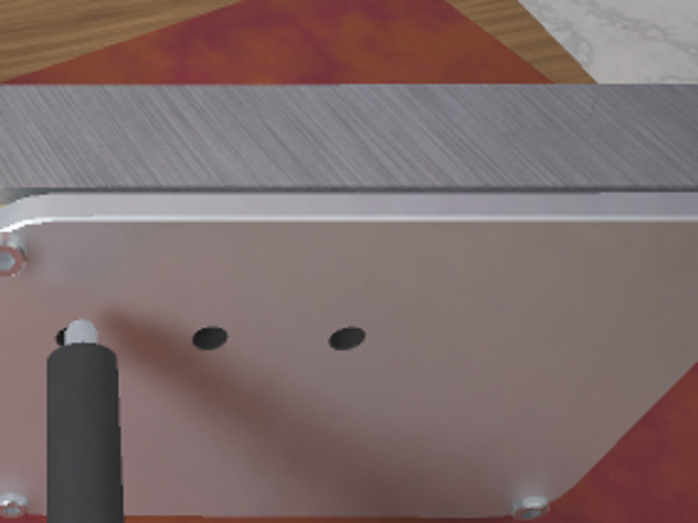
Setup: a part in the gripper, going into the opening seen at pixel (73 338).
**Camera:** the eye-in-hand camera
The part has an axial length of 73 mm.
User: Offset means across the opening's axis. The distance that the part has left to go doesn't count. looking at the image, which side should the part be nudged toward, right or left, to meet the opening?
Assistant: left

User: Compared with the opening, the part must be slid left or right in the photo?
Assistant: Left

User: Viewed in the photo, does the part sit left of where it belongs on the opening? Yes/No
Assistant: No

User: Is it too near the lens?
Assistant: Yes

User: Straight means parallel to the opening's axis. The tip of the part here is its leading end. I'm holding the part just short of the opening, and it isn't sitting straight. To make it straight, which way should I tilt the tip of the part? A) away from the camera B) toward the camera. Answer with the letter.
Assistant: A

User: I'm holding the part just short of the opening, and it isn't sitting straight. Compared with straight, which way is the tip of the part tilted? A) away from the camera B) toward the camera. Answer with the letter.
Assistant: B
